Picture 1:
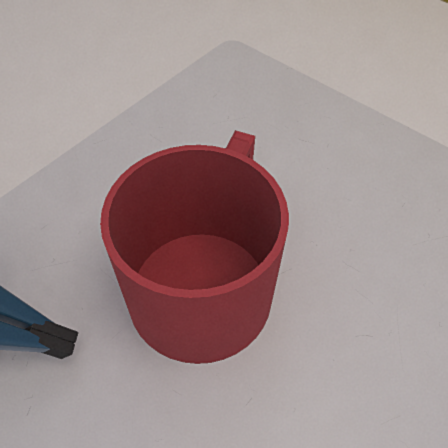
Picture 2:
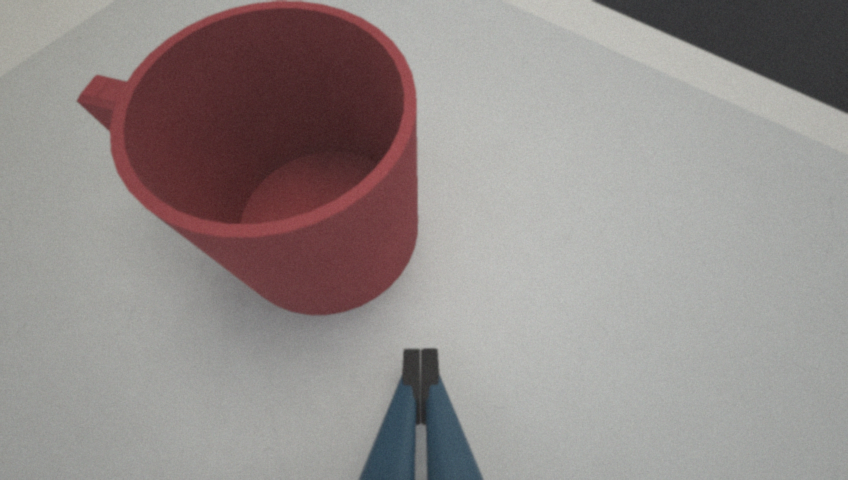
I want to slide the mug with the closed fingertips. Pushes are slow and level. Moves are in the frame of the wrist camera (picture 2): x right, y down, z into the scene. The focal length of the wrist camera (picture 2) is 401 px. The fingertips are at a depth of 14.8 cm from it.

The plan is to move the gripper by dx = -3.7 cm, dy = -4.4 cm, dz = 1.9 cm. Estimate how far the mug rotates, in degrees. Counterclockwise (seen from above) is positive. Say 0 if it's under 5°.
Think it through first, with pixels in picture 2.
The push goes from (420, 360) to (331, 241).
In picture 2, it goes mostly up.
The center of mass is at (295, 184). Projected to the push's height, it's at (308, 209).
The push's line passes through the center of mass.
Pushing up, through the center of mass, slides it with almost no turn.
Answer: 0
